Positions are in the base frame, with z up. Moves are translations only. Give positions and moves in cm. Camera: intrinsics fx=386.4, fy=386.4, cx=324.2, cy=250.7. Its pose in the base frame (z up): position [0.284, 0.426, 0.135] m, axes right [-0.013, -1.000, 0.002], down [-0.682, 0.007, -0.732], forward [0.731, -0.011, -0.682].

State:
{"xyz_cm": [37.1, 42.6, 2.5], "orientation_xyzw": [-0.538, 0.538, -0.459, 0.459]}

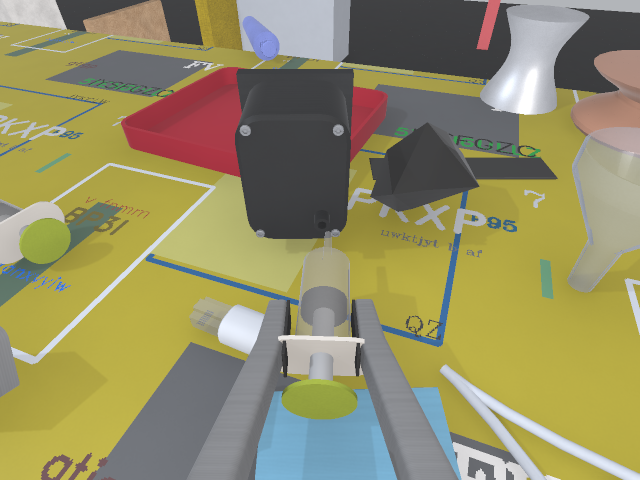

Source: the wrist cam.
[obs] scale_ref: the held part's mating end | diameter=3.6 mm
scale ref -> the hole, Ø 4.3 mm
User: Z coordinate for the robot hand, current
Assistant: 2.5 cm
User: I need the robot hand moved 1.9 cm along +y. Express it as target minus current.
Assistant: [0.0, 1.9, 0.0]
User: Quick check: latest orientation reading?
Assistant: [-0.538, 0.538, -0.459, 0.459]
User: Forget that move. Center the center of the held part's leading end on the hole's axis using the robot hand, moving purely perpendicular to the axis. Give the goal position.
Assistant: [37.1, 42.9, 2.5]
